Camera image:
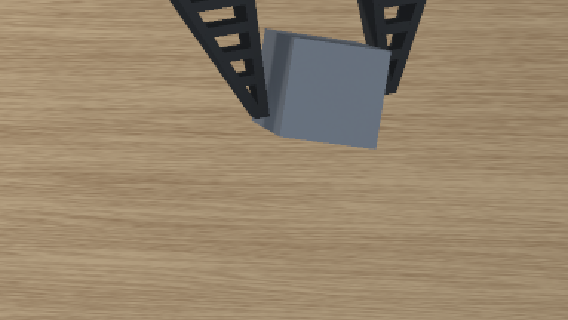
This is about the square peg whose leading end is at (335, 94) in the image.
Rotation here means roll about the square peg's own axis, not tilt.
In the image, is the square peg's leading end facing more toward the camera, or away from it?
Toward

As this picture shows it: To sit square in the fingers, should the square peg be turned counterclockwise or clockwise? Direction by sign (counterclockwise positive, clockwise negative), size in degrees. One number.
17.8

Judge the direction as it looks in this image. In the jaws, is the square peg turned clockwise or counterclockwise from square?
Clockwise

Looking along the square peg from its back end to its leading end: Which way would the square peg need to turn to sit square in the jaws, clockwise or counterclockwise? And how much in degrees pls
17.8° clockwise
